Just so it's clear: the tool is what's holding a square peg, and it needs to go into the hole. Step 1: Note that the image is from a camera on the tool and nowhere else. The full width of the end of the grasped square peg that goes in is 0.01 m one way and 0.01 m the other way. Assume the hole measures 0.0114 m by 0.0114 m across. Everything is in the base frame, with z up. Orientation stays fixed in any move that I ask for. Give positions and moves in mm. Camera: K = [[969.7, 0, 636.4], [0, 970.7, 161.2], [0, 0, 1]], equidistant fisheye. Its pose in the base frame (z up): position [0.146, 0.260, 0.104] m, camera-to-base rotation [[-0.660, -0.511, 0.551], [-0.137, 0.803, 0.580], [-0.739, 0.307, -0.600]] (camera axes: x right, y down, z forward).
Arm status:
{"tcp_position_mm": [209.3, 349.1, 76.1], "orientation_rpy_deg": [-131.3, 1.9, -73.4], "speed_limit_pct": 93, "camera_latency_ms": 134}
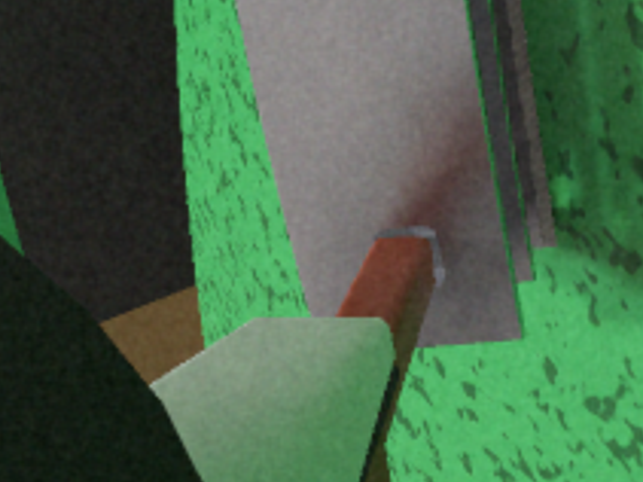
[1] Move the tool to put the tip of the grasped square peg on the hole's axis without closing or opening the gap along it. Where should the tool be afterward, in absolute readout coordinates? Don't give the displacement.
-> [209.1, 348.4, 75.6]
